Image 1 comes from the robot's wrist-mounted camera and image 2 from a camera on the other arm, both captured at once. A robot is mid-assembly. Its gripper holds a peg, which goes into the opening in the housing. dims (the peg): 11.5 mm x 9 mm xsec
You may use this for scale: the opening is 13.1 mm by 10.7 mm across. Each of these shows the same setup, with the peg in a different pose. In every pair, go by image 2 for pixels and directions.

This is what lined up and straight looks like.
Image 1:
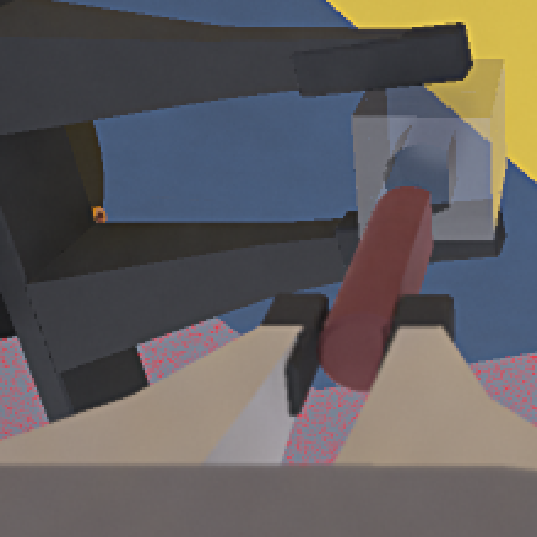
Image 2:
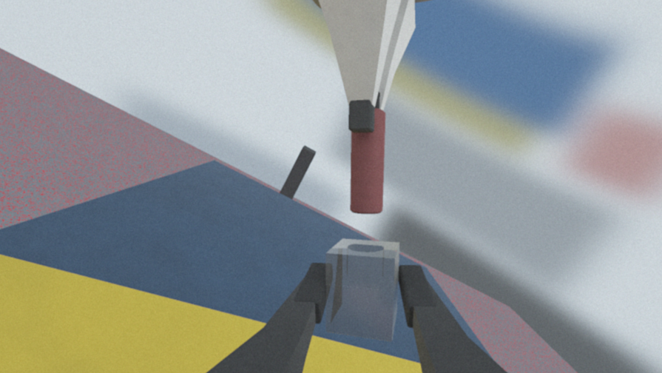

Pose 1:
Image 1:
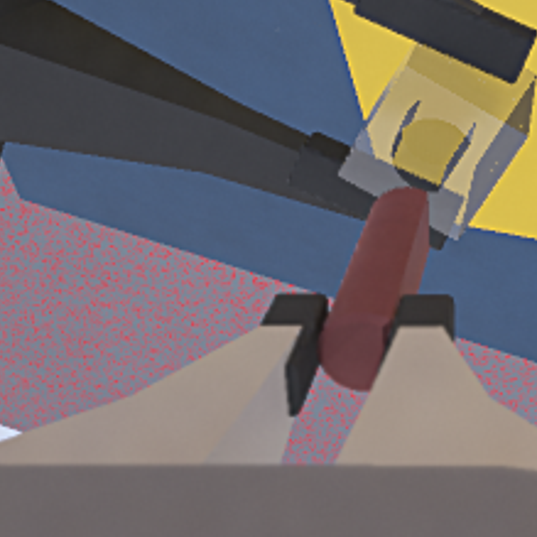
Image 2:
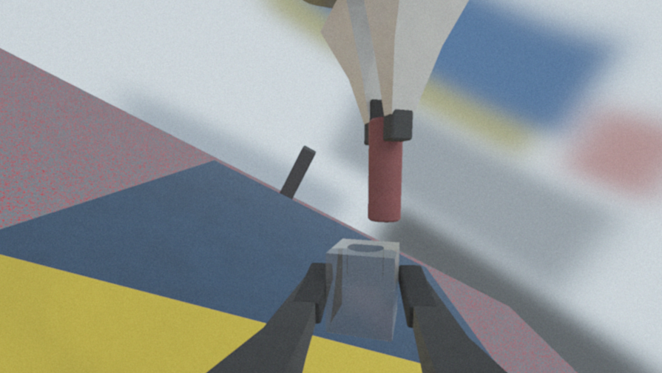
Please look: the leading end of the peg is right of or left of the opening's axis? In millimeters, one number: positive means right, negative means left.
6.3

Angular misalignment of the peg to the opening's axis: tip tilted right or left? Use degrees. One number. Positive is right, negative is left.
1

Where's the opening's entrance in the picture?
[365, 247]

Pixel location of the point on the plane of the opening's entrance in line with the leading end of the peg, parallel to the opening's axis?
[383, 247]

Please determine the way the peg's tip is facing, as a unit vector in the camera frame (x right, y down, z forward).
[0.00, 0.99, 0.13]

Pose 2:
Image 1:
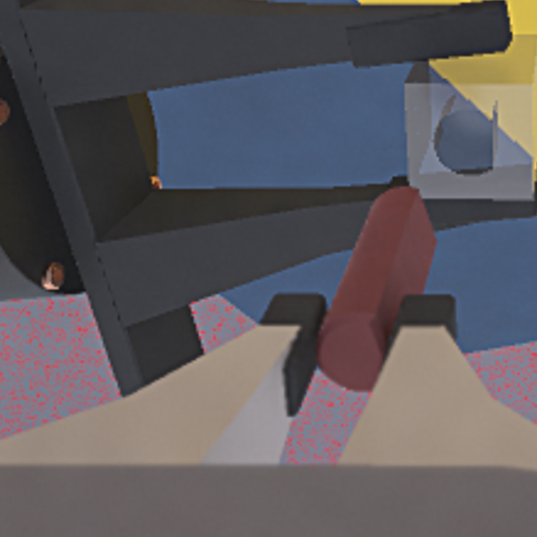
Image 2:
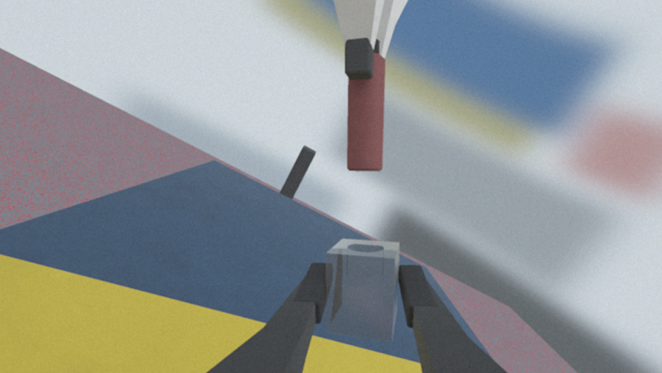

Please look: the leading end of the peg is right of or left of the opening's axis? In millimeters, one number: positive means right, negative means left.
-0.9

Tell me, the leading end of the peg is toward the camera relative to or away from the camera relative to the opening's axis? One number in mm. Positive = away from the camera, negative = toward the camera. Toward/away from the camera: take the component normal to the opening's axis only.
-6.4

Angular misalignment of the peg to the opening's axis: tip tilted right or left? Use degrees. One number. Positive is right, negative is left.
0

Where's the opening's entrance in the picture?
[365, 247]

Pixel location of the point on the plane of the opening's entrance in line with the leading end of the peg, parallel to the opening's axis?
[362, 251]

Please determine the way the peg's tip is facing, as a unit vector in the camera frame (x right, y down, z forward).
[-0.01, 0.99, 0.14]

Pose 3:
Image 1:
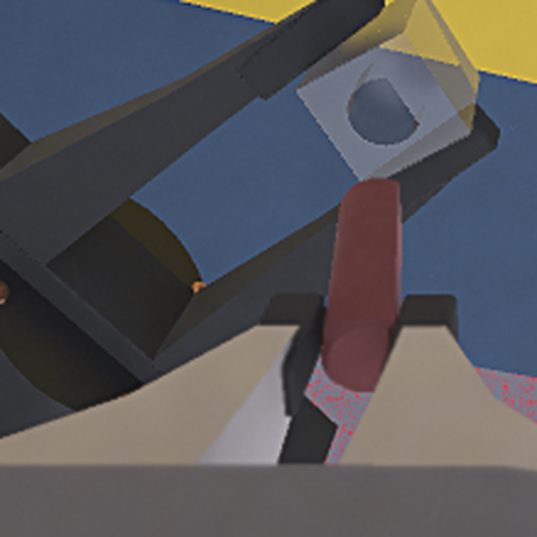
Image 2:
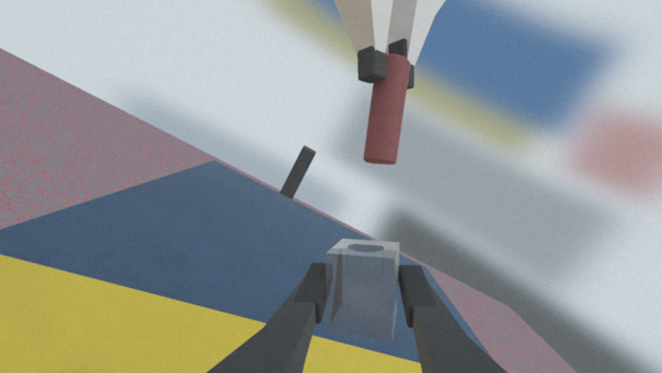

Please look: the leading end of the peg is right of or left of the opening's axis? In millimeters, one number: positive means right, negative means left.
4.1

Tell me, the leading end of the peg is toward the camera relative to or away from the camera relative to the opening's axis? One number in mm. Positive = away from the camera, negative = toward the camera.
1.1

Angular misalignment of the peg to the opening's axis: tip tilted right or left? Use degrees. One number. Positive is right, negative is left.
-6

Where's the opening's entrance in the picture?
[365, 247]

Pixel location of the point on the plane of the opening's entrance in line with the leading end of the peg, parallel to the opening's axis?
[377, 247]

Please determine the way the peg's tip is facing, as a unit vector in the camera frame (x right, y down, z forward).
[-0.13, 0.99, 0.09]

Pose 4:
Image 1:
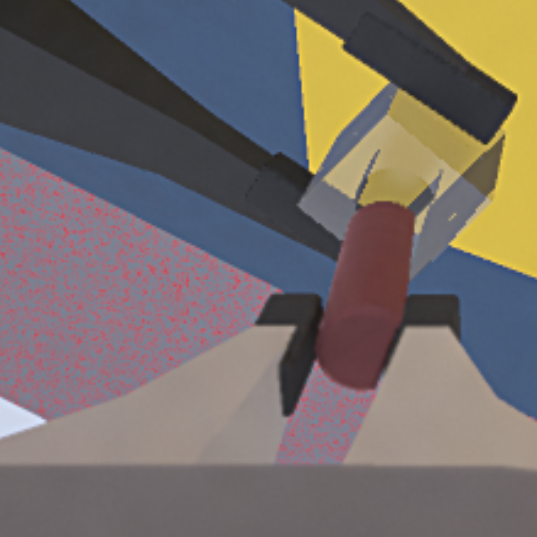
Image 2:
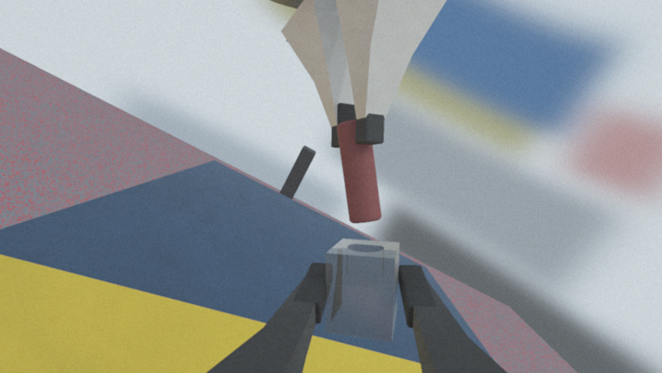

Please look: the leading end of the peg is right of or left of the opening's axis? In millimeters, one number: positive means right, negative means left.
-0.1

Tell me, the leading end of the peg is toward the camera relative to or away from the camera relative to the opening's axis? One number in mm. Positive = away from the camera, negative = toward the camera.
0.1

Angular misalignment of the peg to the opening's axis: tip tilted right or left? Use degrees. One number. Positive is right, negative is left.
9

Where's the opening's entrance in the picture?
[365, 247]

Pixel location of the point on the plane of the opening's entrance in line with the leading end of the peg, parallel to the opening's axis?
[365, 247]

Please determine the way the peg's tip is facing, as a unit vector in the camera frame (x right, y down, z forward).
[0.14, 0.99, 0.08]

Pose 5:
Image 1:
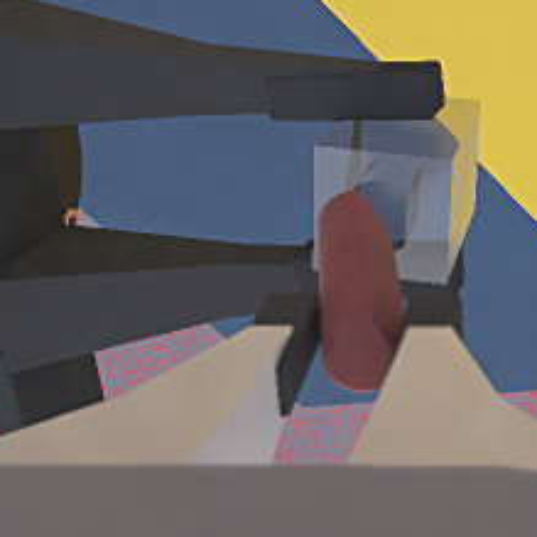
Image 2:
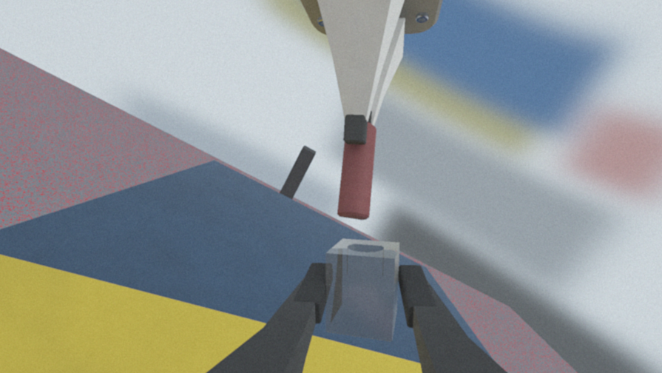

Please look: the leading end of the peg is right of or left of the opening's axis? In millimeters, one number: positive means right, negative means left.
-4.6

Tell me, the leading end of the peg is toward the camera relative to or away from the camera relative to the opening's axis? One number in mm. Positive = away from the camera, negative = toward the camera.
-0.3

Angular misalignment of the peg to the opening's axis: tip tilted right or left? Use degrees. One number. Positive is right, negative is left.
-4

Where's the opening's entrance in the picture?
[365, 247]

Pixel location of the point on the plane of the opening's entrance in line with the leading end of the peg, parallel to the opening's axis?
[352, 247]

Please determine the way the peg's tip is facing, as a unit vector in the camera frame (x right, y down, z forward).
[-0.10, 0.98, -0.18]
